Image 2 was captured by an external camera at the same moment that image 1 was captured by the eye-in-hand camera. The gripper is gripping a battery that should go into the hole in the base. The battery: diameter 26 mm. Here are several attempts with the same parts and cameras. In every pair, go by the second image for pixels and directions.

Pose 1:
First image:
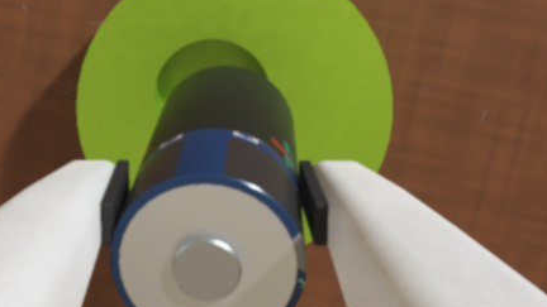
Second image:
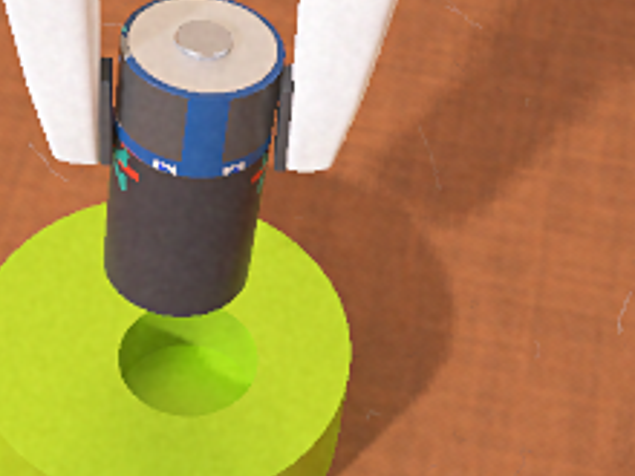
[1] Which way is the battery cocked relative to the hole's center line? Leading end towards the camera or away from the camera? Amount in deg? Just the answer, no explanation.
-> towards, 6°

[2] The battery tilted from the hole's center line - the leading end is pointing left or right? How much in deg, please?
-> left, 4°
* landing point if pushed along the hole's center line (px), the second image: (173, 357)
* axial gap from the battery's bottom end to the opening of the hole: 29.1 mm

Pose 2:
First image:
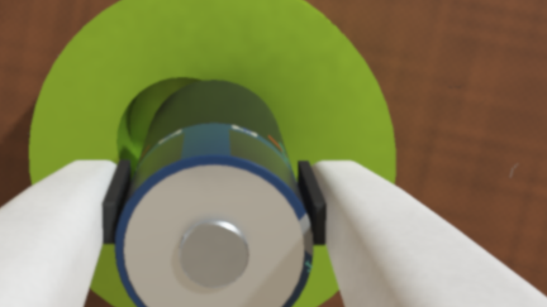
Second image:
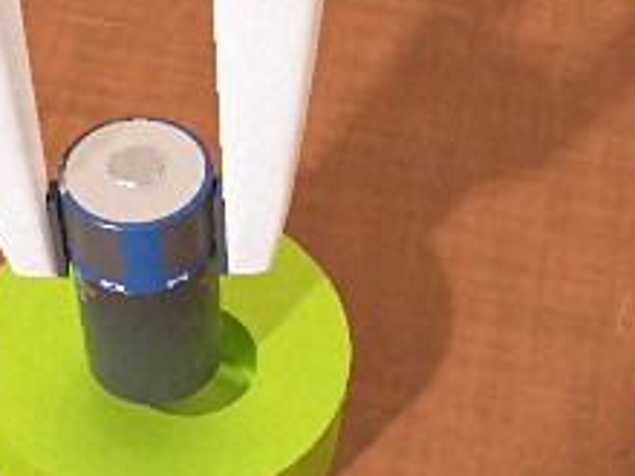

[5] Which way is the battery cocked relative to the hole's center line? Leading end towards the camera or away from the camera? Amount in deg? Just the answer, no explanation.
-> towards, 2°

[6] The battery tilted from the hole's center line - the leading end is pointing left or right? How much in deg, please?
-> right, 4°
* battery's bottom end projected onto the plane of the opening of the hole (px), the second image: (155, 359)
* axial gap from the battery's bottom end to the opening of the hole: 3.0 mm
